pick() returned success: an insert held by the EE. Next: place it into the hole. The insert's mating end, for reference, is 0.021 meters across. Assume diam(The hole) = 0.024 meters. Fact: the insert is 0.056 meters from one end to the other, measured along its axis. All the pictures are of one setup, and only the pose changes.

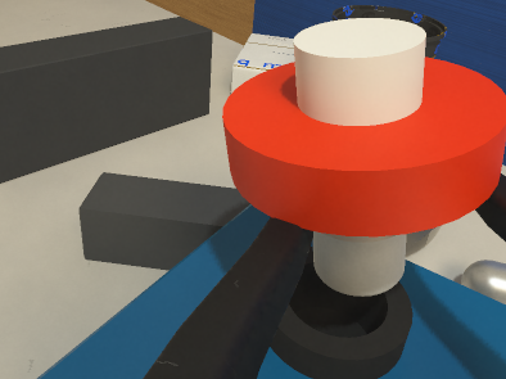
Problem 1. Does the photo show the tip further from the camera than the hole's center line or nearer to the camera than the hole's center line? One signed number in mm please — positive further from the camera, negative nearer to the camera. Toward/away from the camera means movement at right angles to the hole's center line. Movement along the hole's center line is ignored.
5.6

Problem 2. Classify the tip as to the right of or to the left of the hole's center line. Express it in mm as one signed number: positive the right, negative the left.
3.3

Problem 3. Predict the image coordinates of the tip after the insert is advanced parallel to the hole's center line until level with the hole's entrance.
(353, 284)

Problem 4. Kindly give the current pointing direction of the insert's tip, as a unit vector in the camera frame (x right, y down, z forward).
[0.10, 0.87, 0.48]

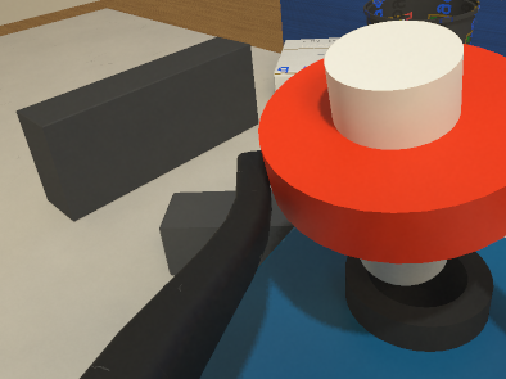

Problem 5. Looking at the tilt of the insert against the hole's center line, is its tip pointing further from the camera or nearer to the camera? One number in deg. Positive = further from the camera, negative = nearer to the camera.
11.3

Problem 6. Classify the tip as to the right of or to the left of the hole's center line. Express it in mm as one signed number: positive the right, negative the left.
-3.6

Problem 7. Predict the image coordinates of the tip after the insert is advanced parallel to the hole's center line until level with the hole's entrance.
(401, 271)

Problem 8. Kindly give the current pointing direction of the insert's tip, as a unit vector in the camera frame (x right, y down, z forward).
[0.22, 0.76, 0.61]

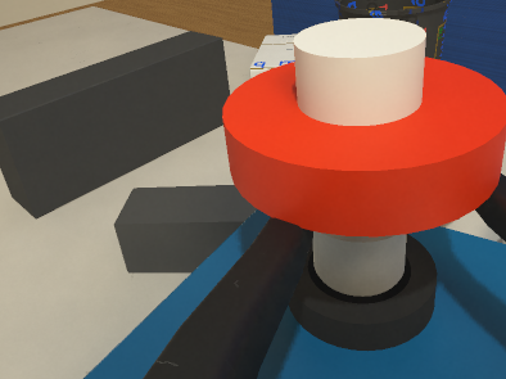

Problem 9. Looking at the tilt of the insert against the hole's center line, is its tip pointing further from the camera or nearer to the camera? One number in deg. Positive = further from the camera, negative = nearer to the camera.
0.0

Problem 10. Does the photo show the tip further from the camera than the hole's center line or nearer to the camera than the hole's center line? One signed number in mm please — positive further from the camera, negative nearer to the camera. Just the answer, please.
0.0

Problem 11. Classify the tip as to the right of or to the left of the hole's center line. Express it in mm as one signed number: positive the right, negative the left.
0.0

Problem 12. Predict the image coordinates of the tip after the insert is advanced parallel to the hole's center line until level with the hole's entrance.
(358, 265)

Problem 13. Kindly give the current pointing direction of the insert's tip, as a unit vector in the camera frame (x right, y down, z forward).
[0.10, 0.87, 0.48]

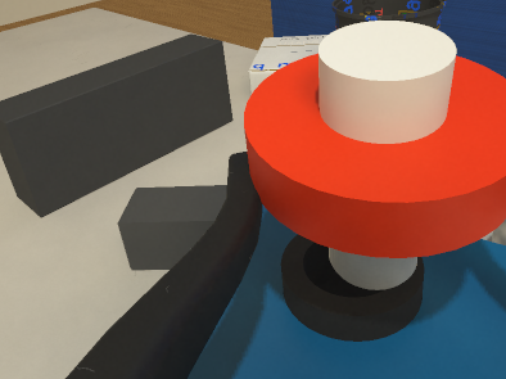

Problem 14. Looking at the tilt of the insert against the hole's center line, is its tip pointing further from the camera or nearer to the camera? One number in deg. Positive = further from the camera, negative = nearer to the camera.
7.5

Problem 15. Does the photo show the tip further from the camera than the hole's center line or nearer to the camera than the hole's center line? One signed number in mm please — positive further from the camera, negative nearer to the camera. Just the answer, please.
-1.3

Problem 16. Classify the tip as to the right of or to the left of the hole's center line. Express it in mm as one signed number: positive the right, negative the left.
5.2

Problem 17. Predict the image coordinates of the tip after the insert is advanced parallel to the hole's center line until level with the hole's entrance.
(371, 266)

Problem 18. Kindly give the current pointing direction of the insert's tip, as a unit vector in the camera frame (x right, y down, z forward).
[0.10, 0.80, 0.60]
